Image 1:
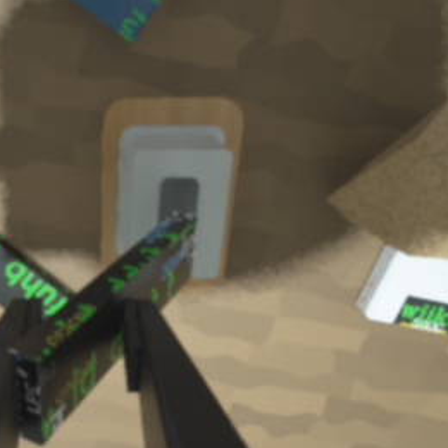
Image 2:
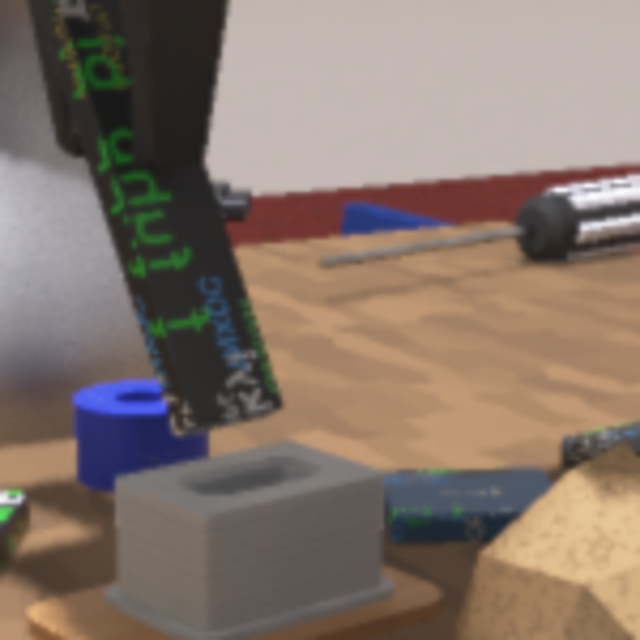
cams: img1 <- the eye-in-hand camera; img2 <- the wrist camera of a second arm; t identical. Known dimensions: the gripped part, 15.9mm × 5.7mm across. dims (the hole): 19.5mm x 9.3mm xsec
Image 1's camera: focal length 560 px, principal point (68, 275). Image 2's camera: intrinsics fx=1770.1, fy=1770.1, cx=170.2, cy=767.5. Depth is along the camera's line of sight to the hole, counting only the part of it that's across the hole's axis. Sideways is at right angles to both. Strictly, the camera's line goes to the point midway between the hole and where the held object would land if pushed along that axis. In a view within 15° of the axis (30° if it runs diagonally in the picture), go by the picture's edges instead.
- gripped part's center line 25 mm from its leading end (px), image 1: (137, 289)
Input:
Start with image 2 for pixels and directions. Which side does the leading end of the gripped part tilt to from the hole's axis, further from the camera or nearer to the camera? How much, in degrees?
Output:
24.2 degrees nearer
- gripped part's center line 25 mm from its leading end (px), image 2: (175, 252)
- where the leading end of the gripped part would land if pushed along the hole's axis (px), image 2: (230, 480)
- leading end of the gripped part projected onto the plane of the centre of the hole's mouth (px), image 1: (177, 231)
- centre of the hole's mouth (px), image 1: (178, 217)
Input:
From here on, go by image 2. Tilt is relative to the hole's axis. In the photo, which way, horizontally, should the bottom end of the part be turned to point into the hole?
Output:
Left
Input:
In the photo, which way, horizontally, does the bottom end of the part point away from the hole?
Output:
Right
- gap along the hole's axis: 8 mm
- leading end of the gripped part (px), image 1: (182, 244)
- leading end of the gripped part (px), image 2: (230, 422)
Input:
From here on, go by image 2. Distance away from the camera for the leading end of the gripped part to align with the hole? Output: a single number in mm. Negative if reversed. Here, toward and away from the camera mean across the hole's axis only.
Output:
+2
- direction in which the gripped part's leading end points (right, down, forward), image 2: [0.31, 0.95, 0.01]
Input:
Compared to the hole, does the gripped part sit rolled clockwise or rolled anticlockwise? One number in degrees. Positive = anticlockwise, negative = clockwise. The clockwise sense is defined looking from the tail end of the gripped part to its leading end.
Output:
-0.2
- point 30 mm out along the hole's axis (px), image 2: (250, 260)
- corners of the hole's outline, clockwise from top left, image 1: (161, 178), (201, 178), (193, 254), (156, 254)
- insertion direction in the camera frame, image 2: [0.02, 0.90, 0.43]
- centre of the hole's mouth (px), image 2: (250, 475)
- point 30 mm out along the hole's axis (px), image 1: (202, 272)
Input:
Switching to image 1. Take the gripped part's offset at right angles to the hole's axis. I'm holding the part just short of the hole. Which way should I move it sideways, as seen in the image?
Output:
Right.
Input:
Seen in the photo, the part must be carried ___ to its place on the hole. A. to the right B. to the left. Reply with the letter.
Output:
A
